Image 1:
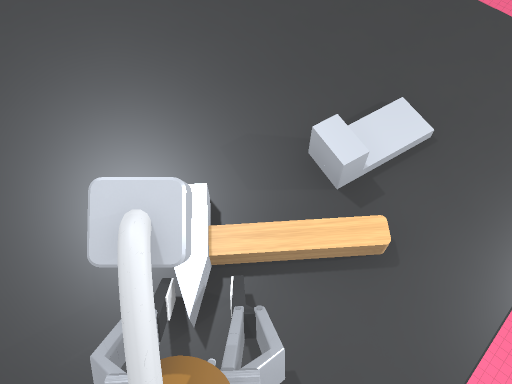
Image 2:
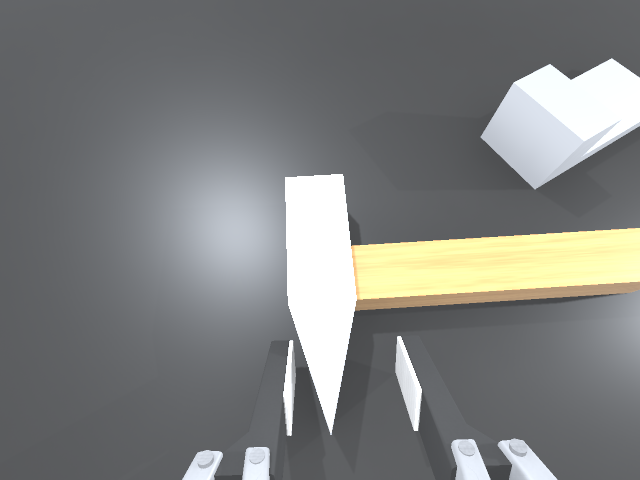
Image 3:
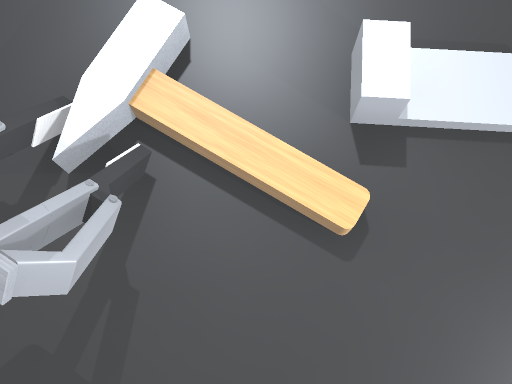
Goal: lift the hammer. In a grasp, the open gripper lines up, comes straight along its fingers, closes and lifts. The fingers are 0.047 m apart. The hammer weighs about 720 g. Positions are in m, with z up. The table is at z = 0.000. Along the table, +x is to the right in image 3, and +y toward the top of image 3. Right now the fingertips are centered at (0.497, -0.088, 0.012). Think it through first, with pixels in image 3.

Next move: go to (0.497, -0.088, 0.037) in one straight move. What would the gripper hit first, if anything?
Path of the gripper's tip: (102, 136) to (91, 121)
Height above the table: 0.012 m to 0.037 m
Nothing is in the way.
Answer: Nothing
